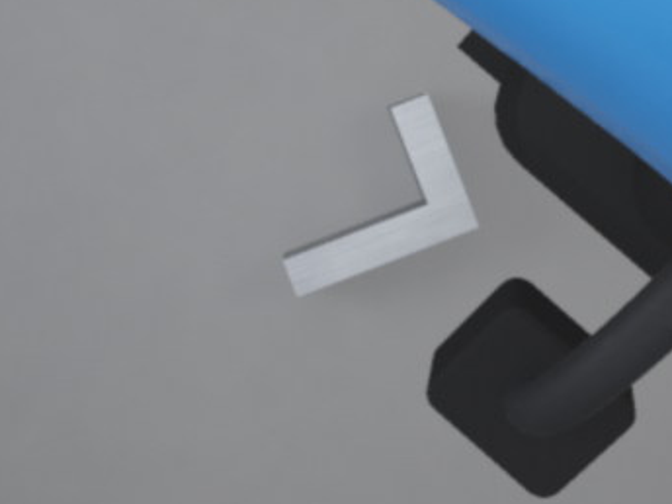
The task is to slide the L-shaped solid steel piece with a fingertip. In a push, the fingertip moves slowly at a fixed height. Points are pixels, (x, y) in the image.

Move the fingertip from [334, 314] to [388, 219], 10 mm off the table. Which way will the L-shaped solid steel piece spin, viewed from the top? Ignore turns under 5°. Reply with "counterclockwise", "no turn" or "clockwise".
clockwise
